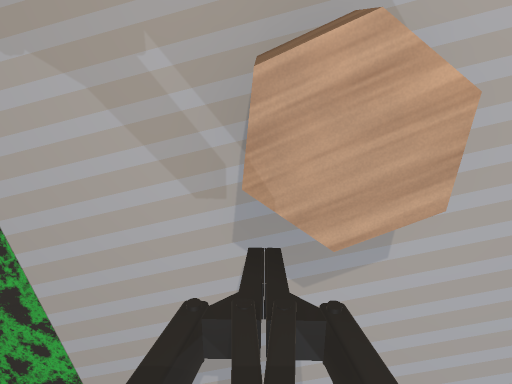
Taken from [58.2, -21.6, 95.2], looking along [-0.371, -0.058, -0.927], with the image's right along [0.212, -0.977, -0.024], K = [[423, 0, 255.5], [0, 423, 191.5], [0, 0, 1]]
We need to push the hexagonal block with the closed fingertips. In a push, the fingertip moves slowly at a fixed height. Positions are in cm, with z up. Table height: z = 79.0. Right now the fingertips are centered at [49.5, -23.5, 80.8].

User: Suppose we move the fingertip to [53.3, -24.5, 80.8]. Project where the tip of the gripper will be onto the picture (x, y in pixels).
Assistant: [314, 180]

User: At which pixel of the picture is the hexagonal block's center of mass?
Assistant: [344, 128]

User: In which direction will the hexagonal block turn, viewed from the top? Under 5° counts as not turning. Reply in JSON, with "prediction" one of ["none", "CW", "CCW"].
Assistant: {"prediction": "none"}
